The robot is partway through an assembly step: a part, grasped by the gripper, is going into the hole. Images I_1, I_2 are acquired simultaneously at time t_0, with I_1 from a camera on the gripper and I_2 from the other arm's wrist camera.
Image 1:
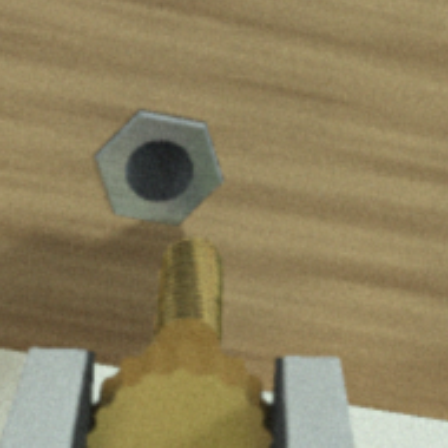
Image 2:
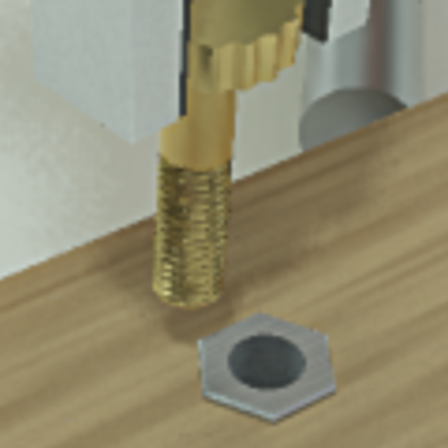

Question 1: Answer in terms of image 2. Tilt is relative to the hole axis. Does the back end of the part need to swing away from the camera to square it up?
No
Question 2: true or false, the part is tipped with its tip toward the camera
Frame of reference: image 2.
true
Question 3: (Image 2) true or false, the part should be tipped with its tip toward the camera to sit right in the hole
false
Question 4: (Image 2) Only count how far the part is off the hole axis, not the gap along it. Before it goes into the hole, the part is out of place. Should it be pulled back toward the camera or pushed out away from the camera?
Pulled back
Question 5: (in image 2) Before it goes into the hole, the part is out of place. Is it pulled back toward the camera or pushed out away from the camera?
Pushed out
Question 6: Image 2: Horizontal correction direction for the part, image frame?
right
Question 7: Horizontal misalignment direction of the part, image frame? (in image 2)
left
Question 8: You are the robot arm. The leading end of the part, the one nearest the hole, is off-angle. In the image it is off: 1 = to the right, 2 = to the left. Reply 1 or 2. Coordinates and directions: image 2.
2
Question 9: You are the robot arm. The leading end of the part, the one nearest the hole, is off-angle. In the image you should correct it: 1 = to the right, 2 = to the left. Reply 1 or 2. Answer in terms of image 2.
1
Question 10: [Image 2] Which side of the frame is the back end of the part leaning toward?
Right
